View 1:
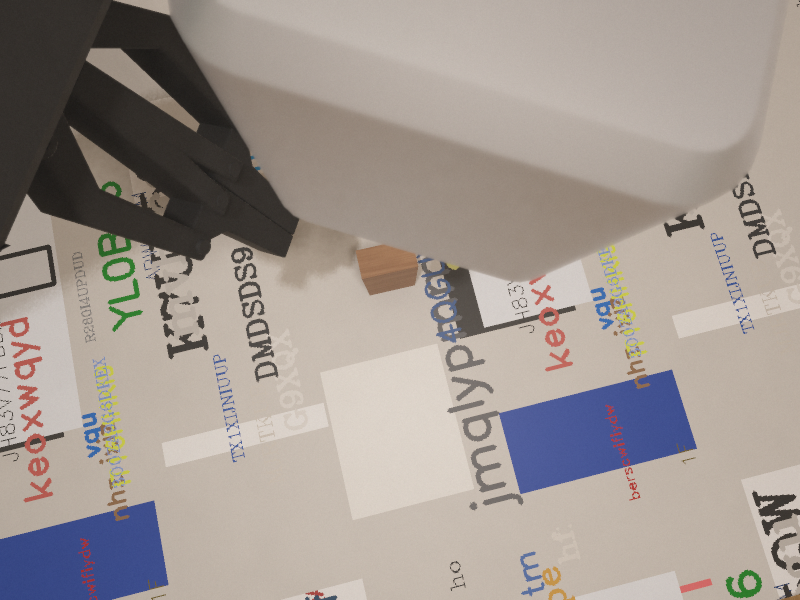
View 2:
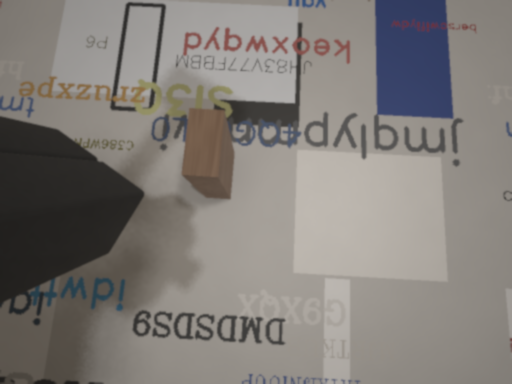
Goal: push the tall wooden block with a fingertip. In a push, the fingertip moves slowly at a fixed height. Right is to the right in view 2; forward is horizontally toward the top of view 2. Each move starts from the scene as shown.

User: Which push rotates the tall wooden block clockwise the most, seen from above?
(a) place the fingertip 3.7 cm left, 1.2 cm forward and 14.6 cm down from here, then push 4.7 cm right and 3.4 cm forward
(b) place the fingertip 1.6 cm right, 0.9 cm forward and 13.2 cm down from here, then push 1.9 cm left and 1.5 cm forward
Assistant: (b)
